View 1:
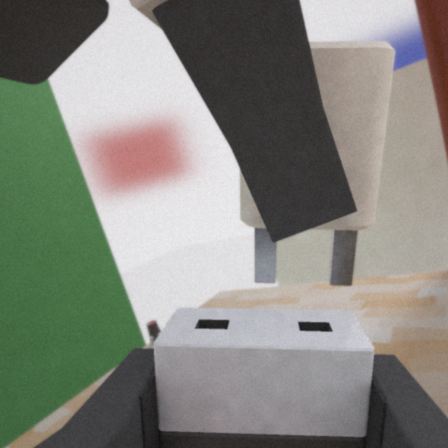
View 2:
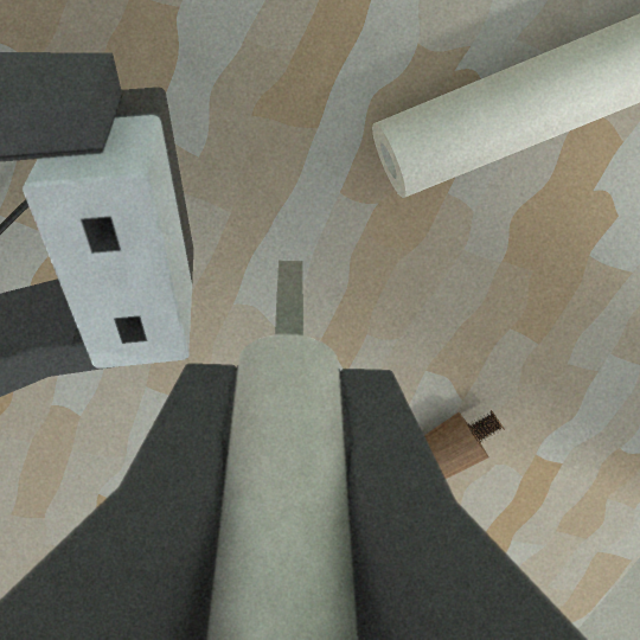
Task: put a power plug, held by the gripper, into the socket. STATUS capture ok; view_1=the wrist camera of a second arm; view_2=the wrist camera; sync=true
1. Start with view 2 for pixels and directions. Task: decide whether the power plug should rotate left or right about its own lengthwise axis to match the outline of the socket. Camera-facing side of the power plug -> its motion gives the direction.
left

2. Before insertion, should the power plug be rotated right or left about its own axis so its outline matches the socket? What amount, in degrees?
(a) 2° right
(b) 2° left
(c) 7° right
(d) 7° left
b

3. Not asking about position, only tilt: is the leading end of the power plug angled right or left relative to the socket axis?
right

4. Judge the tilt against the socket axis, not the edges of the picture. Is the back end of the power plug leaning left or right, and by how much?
Left, 7°

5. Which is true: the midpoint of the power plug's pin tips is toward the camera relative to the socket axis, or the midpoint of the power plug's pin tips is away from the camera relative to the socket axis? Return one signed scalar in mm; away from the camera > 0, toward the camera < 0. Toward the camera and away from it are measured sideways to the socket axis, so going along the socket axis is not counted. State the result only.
+7.4
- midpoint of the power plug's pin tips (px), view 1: x=302, y=282
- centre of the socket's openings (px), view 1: x=263, y=325
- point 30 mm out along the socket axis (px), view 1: x=266, y=183
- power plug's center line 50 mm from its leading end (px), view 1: x=311, y=100
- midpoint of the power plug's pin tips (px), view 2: x=289, y=317
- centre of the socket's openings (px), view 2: x=117, y=286
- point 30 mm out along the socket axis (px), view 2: x=80, y=461
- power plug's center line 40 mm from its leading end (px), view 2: x=283, y=568
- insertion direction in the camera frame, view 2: [-0.09, -0.60, 0.80]
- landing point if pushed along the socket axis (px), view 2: x=289, y=315
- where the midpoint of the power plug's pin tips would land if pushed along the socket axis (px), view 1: x=302, y=283
